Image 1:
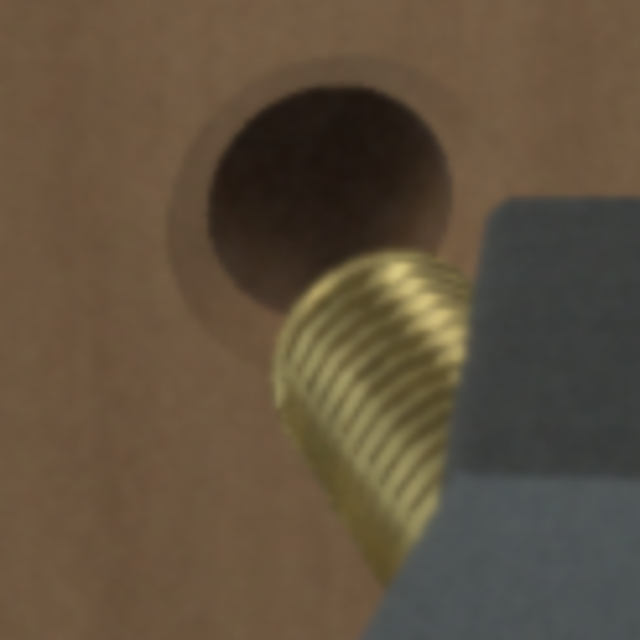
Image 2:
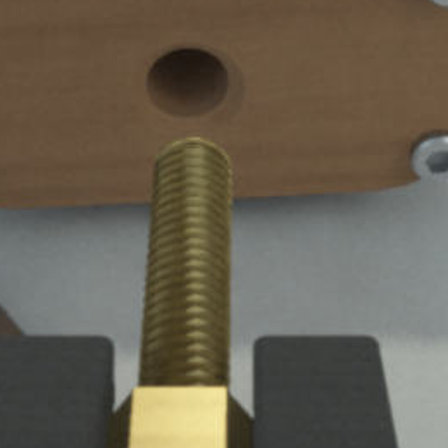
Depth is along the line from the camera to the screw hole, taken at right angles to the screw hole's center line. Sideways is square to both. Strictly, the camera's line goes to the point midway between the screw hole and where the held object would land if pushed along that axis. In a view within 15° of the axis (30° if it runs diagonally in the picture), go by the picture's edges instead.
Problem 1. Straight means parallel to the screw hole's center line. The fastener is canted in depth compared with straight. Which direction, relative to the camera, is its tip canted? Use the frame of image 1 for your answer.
Toward the camera
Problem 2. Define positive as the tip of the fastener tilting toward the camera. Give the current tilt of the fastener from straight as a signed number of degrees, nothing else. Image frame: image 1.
6
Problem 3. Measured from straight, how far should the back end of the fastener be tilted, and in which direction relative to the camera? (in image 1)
6°, toward the camera
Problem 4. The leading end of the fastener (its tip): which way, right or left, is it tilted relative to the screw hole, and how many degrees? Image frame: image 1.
Left, 6°
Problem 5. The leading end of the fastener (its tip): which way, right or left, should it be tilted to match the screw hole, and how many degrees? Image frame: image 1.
Right, 6°
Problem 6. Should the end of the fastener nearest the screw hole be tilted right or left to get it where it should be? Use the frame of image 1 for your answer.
right
